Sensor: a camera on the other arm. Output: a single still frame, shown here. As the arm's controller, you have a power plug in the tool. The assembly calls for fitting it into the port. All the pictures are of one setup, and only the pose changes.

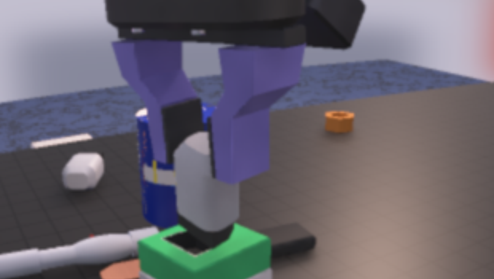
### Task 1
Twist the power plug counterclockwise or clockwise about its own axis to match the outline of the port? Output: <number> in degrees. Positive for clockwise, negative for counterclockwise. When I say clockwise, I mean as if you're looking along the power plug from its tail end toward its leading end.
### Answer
1
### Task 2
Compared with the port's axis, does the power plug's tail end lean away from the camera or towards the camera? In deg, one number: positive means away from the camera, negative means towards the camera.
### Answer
-15

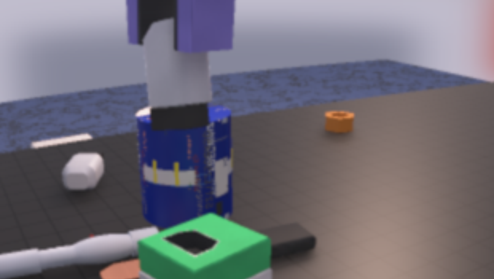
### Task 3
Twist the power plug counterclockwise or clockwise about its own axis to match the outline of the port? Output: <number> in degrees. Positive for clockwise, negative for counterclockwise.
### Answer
1
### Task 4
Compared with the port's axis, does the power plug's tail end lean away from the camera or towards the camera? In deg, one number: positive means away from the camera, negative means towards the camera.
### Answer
11

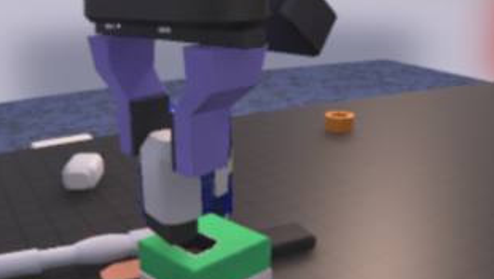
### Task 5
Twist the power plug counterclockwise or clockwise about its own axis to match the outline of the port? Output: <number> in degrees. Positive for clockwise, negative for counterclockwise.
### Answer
-10
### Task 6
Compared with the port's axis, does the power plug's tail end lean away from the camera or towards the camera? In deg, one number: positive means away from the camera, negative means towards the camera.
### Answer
0
